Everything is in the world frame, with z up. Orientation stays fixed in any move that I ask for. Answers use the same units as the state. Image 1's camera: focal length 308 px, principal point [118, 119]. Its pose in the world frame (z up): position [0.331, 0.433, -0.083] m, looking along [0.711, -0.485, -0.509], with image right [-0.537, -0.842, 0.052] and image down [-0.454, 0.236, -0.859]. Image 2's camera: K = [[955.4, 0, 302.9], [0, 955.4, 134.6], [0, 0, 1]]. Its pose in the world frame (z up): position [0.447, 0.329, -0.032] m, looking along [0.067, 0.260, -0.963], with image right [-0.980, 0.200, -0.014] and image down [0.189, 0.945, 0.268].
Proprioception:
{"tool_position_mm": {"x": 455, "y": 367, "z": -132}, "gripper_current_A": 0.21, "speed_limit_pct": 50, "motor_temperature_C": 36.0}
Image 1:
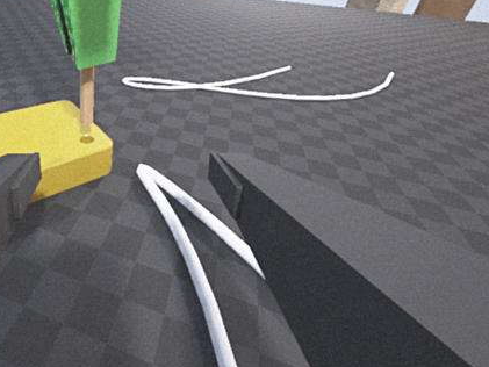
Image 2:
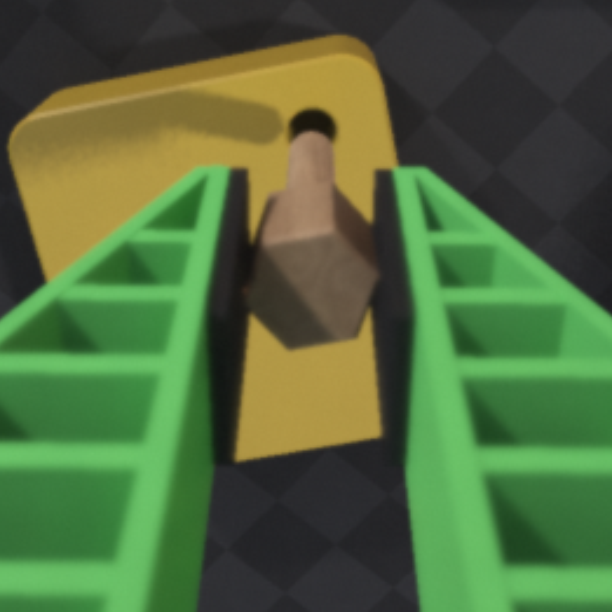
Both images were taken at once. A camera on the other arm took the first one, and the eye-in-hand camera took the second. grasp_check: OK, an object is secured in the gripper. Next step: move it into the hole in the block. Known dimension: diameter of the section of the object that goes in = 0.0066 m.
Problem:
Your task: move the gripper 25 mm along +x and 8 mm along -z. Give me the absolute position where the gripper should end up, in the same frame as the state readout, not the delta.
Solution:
{"x": 480, "y": 367, "z": -140}

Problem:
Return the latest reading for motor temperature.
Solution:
36.0 C

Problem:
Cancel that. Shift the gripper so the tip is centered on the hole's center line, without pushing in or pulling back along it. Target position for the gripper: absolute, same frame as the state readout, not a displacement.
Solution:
{"x": 455, "y": 367, "z": -132}
